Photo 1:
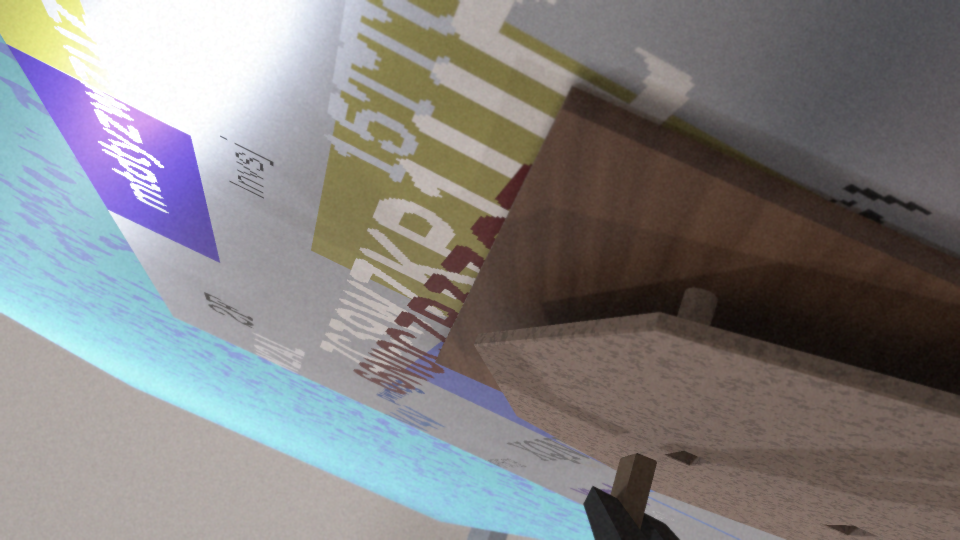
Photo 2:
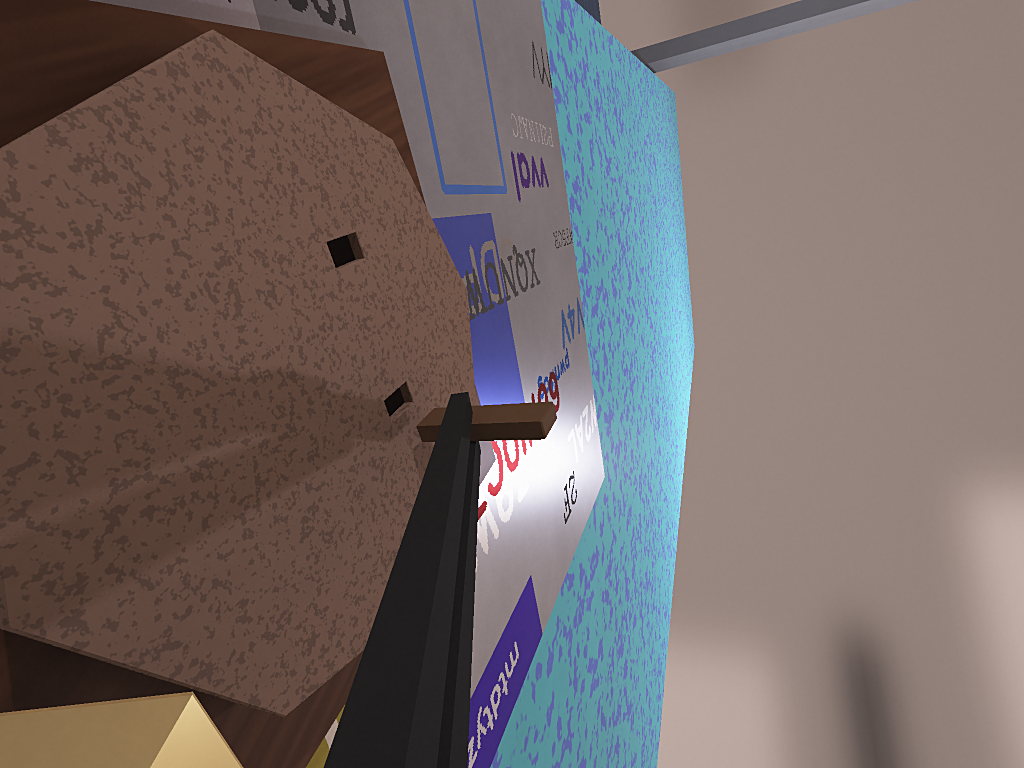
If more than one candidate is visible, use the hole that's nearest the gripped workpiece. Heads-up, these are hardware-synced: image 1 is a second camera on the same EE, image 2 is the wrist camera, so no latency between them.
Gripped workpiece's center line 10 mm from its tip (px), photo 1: (627, 501)
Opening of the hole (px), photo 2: (399, 401)
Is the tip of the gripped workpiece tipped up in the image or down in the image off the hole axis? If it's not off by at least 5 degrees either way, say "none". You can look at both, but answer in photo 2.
none
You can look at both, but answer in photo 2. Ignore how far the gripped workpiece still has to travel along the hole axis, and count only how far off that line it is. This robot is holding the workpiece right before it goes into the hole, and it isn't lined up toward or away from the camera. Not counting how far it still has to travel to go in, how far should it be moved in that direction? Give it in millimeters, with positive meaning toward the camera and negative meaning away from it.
+7.6 mm
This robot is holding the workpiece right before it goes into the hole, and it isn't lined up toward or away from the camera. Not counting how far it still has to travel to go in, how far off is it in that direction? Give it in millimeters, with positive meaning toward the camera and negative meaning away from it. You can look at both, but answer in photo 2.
-7.6 mm
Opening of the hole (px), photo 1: (687, 458)
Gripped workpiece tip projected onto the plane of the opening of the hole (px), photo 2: (415, 425)
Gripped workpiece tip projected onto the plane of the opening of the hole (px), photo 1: (643, 443)
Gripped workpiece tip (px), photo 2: (427, 424)
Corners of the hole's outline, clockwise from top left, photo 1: (664, 454), (684, 451), (711, 462), (689, 466)
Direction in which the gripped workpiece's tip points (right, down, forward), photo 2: [-0.90, 0.06, 0.43]
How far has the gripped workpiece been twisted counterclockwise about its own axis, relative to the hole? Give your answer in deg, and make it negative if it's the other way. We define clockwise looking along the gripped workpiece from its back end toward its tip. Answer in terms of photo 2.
0
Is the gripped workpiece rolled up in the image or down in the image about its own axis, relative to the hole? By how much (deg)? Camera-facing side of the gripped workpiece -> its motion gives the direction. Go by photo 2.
0 degrees
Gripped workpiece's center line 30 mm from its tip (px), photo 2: (524, 421)
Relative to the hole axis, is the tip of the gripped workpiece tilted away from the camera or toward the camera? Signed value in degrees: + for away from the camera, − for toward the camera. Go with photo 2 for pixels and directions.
3
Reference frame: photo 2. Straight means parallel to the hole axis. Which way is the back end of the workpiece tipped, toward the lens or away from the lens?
Toward the lens
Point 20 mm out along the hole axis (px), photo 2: (464, 398)
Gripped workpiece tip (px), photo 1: (638, 458)
